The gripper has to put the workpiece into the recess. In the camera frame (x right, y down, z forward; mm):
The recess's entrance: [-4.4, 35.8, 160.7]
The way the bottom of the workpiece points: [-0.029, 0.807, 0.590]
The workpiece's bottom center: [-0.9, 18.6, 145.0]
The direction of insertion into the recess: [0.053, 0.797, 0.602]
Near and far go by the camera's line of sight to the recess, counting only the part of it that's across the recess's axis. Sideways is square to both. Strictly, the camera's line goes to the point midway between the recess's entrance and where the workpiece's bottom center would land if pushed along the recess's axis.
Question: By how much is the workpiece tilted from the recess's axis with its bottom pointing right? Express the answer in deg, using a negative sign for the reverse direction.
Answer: -5
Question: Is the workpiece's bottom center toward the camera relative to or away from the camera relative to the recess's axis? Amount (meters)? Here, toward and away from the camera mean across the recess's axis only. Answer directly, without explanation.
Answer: toward, 0.0025 m
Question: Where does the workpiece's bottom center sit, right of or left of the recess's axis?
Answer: right
